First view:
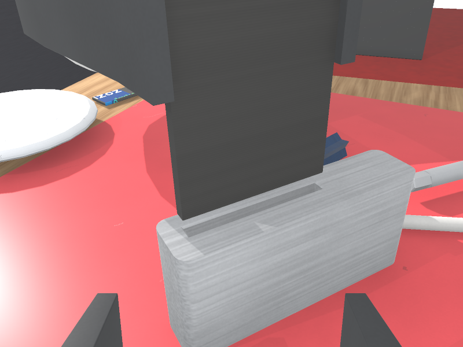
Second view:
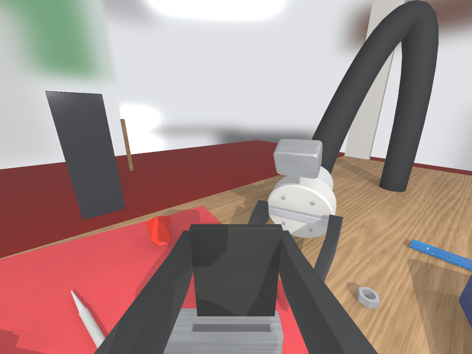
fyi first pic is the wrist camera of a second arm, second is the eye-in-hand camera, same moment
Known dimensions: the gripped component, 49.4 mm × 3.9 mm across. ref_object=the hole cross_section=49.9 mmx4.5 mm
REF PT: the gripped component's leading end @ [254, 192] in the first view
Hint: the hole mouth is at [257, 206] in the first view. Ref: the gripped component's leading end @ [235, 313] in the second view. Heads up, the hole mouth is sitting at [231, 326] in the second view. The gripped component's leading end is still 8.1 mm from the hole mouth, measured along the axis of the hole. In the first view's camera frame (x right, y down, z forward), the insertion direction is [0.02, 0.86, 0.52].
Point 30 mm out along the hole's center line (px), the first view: [258, 120]
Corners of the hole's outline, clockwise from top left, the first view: [183, 227], [314, 181], [323, 187], [189, 235]
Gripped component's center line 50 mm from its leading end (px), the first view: [255, 20]
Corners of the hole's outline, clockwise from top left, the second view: [193, 323], [269, 323], [270, 330], [192, 330]
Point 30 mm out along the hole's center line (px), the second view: [231, 291]
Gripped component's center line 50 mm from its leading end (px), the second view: [236, 249]
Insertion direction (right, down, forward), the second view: [0.00, 0.95, 0.32]
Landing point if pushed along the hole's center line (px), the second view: [235, 322]
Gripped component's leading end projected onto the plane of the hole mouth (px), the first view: [254, 213]
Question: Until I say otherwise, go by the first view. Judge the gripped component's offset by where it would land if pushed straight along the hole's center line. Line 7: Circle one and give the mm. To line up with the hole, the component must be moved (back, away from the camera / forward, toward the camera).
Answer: Back, away from the camera, 4.0 mm
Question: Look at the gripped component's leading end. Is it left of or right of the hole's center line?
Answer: Left
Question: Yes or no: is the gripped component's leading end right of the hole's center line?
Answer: No
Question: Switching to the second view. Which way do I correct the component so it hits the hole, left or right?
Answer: left
